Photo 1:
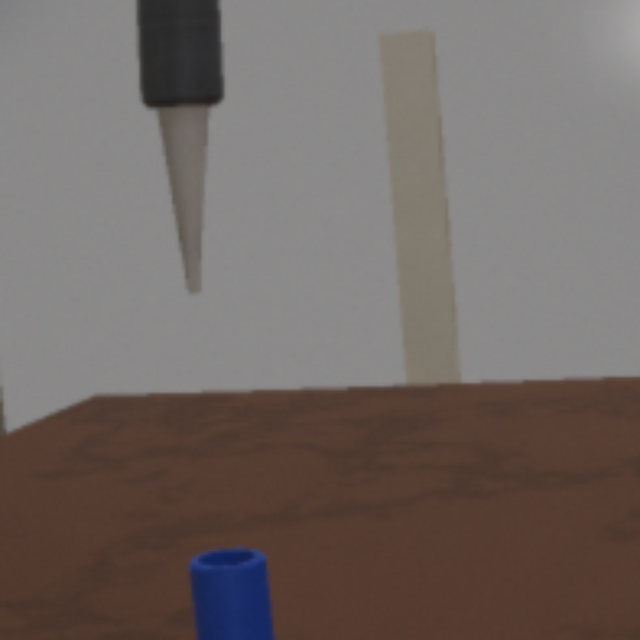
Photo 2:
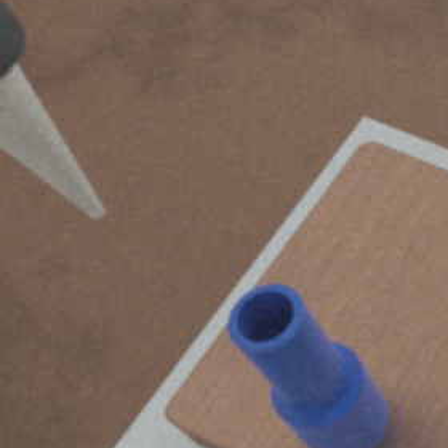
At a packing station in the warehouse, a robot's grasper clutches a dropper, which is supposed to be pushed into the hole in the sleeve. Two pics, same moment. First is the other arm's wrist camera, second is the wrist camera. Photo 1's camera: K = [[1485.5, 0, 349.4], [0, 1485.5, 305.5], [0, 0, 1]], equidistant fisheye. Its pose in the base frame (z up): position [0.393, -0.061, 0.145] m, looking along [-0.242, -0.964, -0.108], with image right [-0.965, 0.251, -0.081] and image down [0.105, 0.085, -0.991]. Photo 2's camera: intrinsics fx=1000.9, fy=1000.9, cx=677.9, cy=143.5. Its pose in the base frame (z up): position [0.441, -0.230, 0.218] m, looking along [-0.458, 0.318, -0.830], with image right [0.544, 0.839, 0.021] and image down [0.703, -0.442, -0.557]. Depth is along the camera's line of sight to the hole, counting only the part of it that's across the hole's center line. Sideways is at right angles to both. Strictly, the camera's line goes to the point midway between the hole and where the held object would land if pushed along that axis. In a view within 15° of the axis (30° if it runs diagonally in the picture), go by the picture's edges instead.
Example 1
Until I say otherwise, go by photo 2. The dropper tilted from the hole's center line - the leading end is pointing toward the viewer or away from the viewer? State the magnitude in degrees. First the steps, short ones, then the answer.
If it were straight, the dropper would be seen about 40° from end-on
It's seen about 42° from end-on
Its tail end leans 42 - 40 = 2° away from the viewer, so its leading end points toward the viewer
=> 2° toward
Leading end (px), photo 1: (193, 293)
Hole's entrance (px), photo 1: (227, 558)
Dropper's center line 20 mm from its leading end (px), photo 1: (184, 138)
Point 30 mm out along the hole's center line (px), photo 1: (204, 326)
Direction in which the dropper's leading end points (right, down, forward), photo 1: [0.05, 0.99, 0.10]
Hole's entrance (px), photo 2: (265, 316)
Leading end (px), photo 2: (98, 213)
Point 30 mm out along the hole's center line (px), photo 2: (176, 201)
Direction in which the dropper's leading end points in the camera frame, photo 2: [0.00, 0.58, 0.82]
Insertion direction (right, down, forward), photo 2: [-0.02, 0.56, 0.83]
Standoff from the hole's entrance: 33.6 mm
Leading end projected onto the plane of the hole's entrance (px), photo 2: (216, 341)
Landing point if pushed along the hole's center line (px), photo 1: (218, 545)
